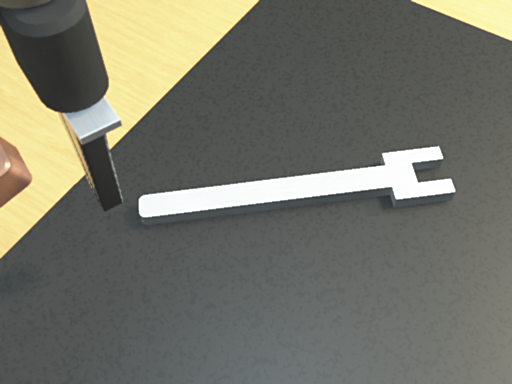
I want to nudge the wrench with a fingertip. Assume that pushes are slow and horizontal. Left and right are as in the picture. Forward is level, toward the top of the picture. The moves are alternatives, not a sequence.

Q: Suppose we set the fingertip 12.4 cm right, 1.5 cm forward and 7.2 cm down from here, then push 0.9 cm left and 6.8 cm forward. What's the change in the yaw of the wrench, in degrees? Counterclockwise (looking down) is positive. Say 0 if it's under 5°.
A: -24

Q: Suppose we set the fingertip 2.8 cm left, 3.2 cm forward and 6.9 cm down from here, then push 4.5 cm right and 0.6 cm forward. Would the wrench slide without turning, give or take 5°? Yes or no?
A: Yes

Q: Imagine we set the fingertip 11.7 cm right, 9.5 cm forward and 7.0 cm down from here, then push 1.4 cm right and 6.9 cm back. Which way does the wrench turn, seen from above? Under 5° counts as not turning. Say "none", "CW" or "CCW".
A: CCW
